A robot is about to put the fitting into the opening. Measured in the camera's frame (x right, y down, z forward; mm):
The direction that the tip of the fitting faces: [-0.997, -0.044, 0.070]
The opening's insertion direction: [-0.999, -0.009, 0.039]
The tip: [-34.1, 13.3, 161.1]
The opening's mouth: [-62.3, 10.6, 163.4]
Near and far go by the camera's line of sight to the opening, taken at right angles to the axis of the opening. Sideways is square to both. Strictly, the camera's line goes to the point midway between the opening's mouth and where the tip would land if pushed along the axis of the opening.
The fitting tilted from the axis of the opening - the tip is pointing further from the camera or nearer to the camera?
Further

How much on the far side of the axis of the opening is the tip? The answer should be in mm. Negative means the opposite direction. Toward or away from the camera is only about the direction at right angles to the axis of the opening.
-1

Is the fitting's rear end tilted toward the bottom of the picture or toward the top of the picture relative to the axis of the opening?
Down

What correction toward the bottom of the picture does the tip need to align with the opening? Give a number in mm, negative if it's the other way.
-3
